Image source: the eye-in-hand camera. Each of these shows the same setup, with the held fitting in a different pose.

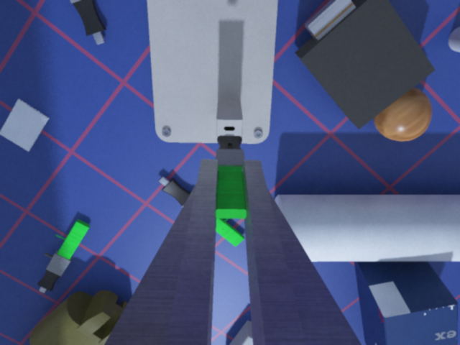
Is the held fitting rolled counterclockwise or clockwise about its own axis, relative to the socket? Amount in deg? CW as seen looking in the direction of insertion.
0 degrees

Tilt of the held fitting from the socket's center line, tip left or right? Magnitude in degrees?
0 degrees

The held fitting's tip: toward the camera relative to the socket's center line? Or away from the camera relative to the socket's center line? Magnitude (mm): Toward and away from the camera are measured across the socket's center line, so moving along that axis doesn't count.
0 mm

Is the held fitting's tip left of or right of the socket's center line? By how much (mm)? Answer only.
0 mm
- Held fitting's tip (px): x=229, y=135
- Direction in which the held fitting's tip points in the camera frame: [-0.01, -0.42, 0.91]

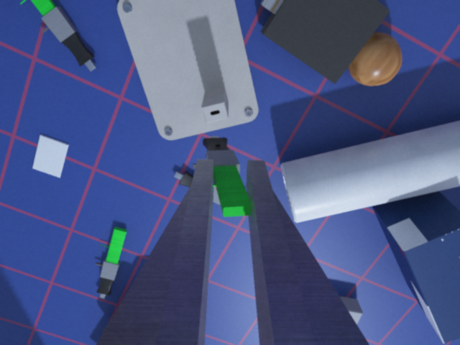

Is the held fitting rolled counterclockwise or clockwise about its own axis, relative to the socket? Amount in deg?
15 degrees clockwise

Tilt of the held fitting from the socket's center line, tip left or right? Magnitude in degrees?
8 degrees left

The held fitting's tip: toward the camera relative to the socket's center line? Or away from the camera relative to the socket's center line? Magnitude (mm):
1 mm away

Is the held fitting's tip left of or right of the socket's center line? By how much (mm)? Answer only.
1 mm right
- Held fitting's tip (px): x=213, y=137
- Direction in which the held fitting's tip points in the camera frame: [-0.15, -0.39, 0.91]

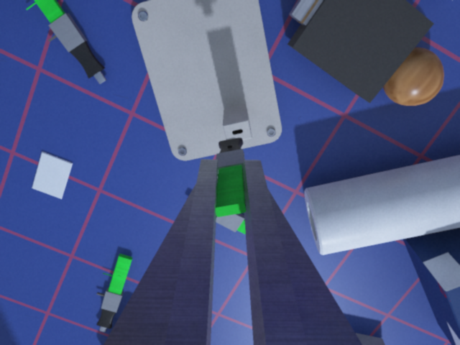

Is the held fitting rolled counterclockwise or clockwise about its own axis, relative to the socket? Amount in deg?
2 degrees clockwise

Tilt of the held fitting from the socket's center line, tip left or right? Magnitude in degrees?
0 degrees

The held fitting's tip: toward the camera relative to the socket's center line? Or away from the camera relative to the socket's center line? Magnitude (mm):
1 mm away

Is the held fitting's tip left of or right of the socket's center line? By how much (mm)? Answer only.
3 mm left
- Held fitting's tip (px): x=230, y=139
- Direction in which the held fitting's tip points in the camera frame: [0.00, -0.38, 0.93]

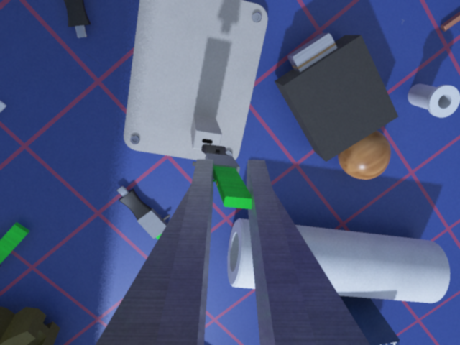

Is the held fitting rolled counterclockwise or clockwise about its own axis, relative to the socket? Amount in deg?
2 degrees counterclockwise

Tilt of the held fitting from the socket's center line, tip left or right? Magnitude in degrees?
3 degrees left

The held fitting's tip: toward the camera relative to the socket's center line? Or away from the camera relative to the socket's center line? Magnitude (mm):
1 mm away

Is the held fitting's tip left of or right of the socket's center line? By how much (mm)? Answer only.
1 mm right
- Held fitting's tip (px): x=212, y=146
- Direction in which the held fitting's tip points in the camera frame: [-0.16, -0.30, 0.94]

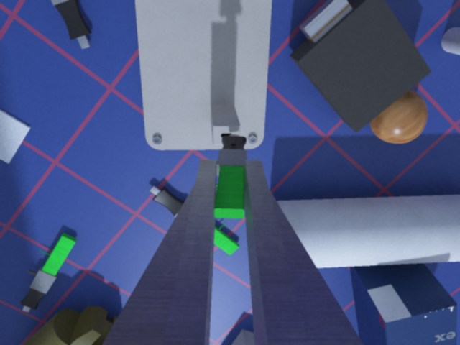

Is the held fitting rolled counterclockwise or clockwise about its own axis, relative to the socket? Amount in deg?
0 degrees

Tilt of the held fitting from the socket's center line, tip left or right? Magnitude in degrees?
6 degrees right

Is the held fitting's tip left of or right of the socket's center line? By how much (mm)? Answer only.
3 mm right
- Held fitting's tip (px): x=234, y=136
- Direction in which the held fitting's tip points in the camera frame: [0.03, -0.41, 0.91]
